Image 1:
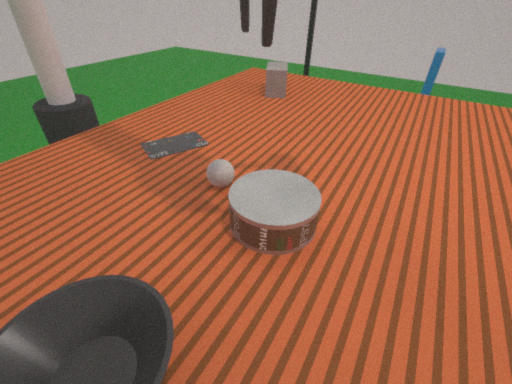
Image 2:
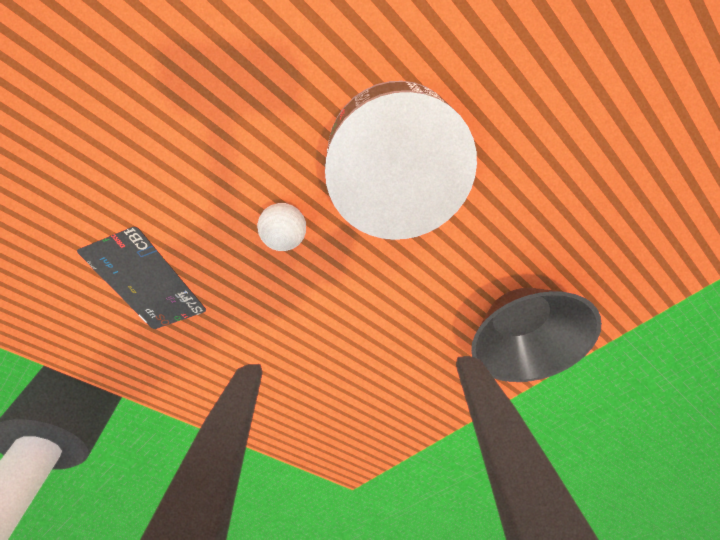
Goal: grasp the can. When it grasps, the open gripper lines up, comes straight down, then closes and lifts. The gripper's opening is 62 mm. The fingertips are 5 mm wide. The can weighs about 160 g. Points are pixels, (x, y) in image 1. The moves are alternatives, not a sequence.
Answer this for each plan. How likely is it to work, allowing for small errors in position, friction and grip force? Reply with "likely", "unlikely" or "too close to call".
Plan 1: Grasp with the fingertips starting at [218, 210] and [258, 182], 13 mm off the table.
unlikely
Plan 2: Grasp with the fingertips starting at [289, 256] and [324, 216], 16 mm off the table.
unlikely
